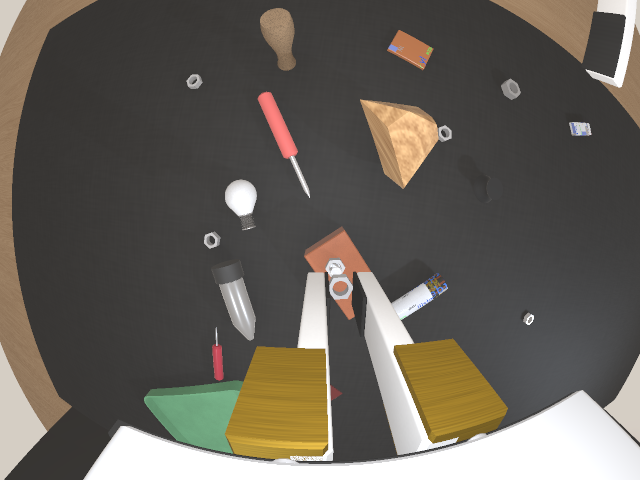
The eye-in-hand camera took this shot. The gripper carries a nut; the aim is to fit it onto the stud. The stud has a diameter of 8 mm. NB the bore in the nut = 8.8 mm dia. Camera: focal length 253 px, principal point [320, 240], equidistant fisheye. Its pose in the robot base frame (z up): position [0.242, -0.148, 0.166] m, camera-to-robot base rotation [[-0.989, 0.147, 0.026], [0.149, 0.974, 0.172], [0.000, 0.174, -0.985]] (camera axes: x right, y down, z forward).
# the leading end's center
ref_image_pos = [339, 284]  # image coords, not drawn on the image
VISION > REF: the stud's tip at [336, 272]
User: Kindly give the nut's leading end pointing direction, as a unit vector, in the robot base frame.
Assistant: [0.01, 0.03, -1.00]
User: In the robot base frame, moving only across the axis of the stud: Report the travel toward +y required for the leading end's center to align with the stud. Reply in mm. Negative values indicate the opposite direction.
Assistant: 2.1
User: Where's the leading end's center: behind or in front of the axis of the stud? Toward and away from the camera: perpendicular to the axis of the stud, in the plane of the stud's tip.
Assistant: in front
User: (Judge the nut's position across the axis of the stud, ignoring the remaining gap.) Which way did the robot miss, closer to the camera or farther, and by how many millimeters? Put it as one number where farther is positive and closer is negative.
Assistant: -2.0 mm
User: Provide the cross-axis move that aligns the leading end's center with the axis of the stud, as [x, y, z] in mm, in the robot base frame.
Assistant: [0.4, 2.1, 0.0]
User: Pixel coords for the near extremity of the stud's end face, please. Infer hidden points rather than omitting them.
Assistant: [335, 267]
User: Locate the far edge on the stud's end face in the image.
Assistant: [337, 277]
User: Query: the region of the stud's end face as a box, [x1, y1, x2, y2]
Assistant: [330, 267, 341, 277]
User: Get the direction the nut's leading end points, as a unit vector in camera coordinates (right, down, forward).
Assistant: [0.00, -0.15, 0.99]
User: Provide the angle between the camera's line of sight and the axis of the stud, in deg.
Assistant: 18°
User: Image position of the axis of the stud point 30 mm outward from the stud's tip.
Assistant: [339, 287]
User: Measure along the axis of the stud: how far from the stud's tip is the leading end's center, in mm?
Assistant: 31.2 mm
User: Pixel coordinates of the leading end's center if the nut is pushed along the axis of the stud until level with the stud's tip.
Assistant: [336, 269]
